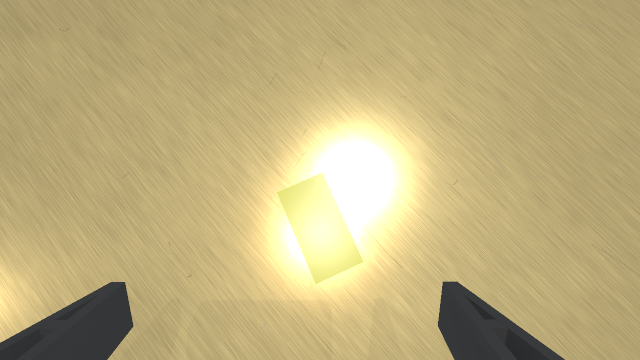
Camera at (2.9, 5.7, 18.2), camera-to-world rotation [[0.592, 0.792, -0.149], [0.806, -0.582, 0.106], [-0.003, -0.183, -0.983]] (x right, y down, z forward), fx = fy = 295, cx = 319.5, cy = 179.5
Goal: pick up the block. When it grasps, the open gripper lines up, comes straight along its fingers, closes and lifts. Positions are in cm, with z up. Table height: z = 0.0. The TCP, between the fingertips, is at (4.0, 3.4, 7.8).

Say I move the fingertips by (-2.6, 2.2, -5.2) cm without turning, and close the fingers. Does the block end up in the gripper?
No.

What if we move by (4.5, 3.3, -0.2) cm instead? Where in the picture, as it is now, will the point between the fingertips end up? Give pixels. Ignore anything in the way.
(447, 356)

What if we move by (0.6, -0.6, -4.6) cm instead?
(292, 300)
